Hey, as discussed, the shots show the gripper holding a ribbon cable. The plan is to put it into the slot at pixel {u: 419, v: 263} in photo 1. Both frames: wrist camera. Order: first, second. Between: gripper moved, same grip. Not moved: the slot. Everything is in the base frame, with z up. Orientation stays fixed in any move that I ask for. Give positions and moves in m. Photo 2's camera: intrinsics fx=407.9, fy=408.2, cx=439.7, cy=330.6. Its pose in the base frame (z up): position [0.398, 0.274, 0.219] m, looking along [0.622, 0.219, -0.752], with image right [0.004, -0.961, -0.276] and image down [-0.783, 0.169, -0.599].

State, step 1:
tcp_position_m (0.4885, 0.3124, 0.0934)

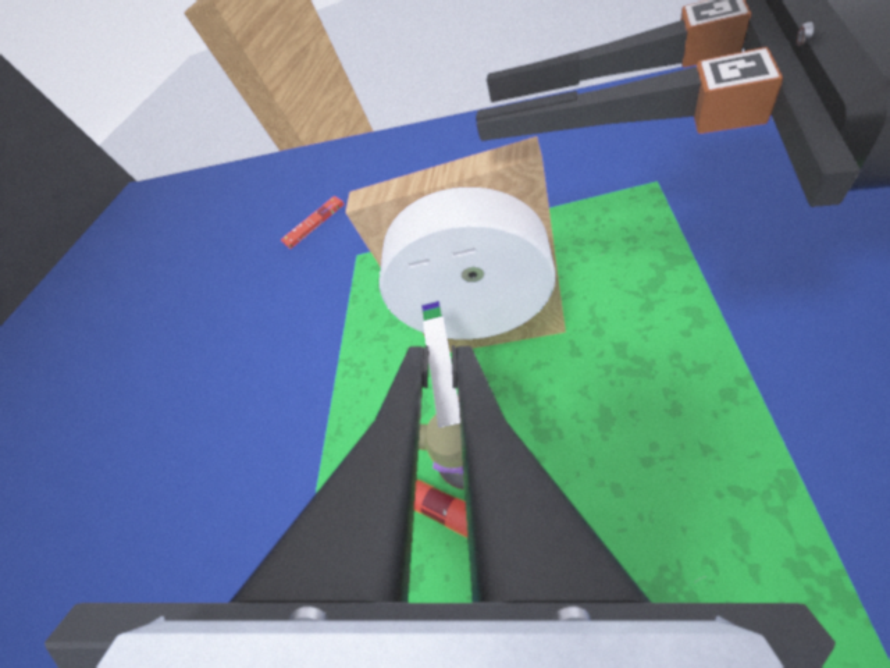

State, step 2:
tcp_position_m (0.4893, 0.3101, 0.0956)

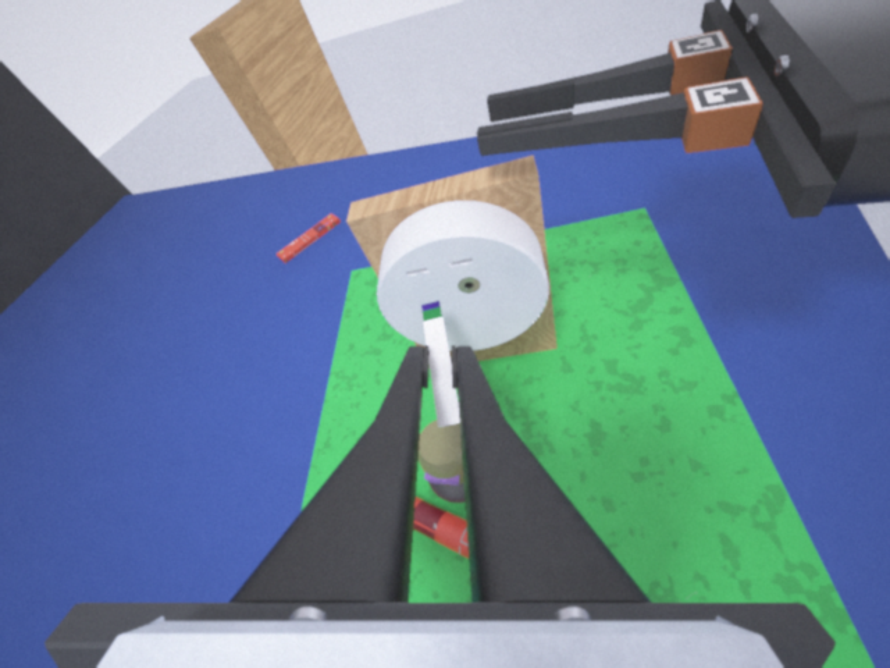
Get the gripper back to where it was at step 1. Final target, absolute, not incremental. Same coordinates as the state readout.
(0.4885, 0.3124, 0.0934)
